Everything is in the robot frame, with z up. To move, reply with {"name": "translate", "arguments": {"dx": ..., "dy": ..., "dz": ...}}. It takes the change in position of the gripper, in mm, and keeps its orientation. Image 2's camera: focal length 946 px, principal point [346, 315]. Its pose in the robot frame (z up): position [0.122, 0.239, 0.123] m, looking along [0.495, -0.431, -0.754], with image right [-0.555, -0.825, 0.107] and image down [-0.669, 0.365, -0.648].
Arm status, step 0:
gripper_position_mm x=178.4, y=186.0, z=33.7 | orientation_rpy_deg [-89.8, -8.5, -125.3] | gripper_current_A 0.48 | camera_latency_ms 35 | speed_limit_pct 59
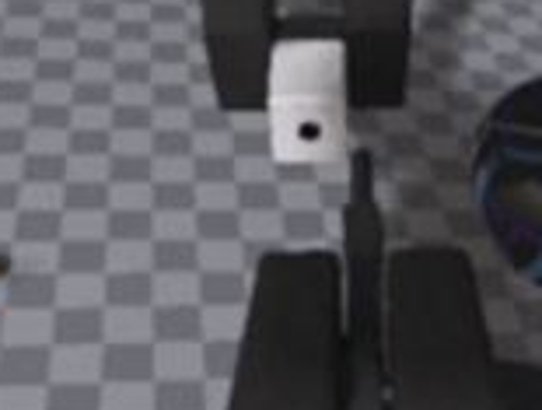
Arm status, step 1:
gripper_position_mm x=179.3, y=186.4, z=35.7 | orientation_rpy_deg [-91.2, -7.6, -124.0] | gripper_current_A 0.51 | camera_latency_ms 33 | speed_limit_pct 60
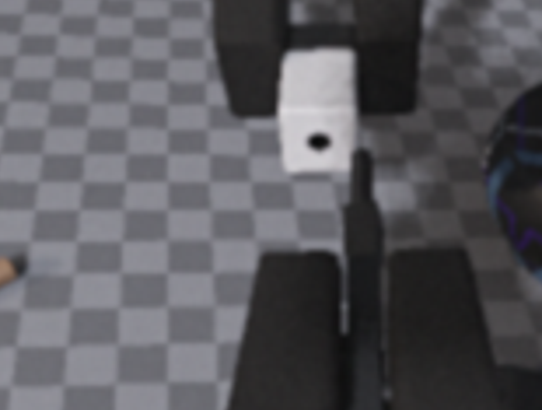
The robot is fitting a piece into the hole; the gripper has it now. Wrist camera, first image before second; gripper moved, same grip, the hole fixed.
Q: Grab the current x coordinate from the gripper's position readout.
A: 179.3
